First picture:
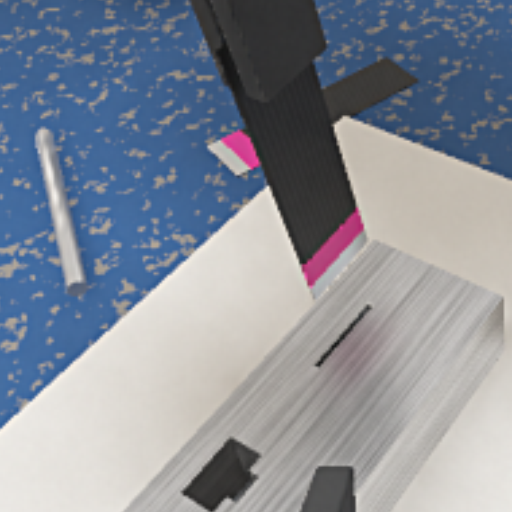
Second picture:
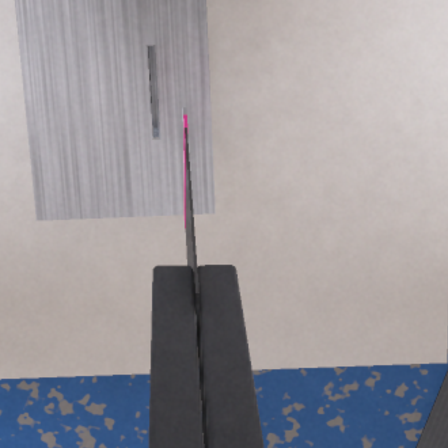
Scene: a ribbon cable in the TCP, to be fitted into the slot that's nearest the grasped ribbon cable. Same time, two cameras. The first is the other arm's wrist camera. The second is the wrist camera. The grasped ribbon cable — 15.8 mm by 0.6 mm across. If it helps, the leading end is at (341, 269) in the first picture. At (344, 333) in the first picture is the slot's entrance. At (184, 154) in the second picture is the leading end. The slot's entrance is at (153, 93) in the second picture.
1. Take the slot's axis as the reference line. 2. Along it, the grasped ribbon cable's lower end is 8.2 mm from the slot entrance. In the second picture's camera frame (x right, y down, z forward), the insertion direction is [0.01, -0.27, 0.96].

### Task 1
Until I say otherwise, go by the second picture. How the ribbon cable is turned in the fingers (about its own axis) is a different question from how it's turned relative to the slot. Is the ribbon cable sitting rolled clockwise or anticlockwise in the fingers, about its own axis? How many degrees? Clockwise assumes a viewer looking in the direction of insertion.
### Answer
0°
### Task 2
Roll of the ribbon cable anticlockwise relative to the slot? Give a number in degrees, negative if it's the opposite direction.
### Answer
-3
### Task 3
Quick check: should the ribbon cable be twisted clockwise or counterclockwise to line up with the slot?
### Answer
counterclockwise
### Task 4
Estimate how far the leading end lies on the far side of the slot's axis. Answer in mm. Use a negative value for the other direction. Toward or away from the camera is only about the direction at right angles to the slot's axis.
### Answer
7.0
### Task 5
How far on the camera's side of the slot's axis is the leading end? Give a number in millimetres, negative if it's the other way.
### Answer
-7.0
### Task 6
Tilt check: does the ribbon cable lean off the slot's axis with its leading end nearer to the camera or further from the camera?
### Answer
Further
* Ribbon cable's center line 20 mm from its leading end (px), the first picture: (317, 200)
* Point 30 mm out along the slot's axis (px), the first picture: (320, 222)
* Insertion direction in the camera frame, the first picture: [0.03, 0.73, 0.69]
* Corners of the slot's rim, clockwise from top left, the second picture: (147, 47), (153, 46), (158, 138), (153, 138)
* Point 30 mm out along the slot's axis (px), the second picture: (148, 179)
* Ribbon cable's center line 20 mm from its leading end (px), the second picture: (187, 205)
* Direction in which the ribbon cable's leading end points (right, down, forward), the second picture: [0.00, -0.17, 0.99]
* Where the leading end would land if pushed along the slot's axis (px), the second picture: (184, 132)
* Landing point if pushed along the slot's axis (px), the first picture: (347, 297)
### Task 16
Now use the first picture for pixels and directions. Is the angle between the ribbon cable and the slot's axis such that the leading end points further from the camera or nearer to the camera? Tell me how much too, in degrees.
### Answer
3° further
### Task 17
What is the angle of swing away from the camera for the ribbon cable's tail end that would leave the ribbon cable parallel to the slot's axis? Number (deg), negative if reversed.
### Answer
3
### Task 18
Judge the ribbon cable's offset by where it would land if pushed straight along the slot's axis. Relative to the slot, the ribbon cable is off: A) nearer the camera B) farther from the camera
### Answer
B
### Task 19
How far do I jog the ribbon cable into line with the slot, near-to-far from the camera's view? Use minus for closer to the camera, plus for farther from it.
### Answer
-8.5 mm
